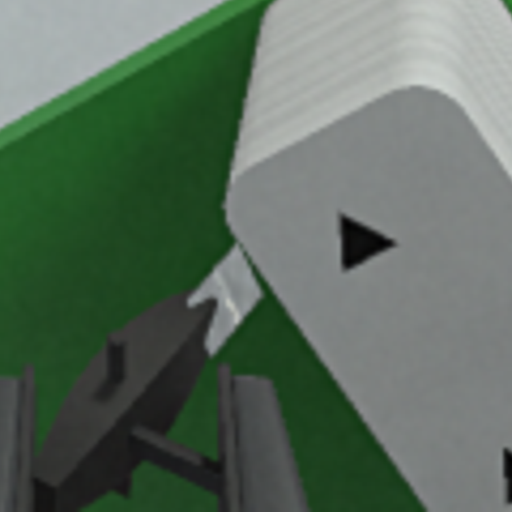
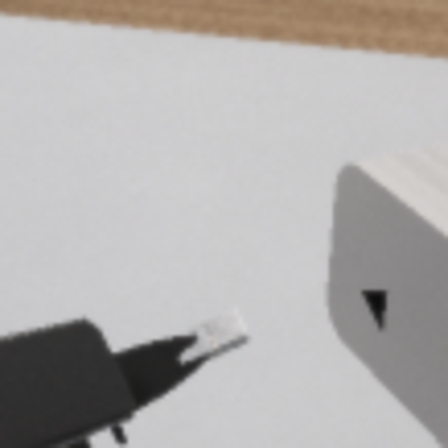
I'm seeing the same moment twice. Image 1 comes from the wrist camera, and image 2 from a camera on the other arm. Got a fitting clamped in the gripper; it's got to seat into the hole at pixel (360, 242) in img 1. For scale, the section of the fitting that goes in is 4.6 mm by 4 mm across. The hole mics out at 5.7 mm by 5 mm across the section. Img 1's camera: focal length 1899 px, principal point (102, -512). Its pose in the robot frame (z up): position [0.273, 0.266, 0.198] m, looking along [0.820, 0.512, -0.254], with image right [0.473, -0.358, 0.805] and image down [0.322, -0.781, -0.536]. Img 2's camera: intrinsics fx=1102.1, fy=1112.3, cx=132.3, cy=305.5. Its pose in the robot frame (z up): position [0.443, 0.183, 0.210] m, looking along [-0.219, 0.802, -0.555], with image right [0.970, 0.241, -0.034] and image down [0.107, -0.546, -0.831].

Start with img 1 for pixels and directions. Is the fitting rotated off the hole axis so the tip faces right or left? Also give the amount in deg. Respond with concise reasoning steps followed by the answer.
Tip at (238, 270)
20 mm back along its center line: (108, 422)
If it were straight, that would be at (208, 433)
The difference has a component of 102.2 px left
At about 13.74 px/mm, that's 102.2 / 13.74 = 7.4 mm
Its tail end leans asin(7.4 / 20) = 22° that way, so its tip points right
Answer: Right, 22°

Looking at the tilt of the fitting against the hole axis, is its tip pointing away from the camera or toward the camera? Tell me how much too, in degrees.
Toward, 6°

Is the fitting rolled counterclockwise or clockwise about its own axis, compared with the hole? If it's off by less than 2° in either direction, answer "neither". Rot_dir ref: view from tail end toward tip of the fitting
Clockwise

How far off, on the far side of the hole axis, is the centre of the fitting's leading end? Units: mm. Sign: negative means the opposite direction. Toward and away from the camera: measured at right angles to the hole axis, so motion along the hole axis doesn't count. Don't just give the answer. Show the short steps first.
Img 1: tip at (238, 270), hole at (360, 242)
Img 2: tip at (243, 327), hole at (376, 305)
Let g be the gap along the axis, d the offset away from img 1's camera, and s the offset to the right in img 1
s ≈ -9.9 mm
In img 1 it looks 3.4 mm out along the axis: 0.54 g + 0.84 d + 0.04 s = 3.4
In img 2 it looks 16.0 mm out along the axis: 0.88 g - 0.09 d - 0.47 s = 16.0
Solving: g = 12.5 mm, d = -3.5 mm
Answer: -3.5

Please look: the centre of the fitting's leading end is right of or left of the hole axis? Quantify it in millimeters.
Left, 9.9 mm

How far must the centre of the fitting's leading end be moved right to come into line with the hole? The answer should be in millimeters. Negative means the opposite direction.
9.9
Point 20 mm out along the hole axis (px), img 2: (220, 347)
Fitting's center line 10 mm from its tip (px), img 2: (169, 362)
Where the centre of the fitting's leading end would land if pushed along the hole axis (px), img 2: (333, 304)
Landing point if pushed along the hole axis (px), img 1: (253, 187)
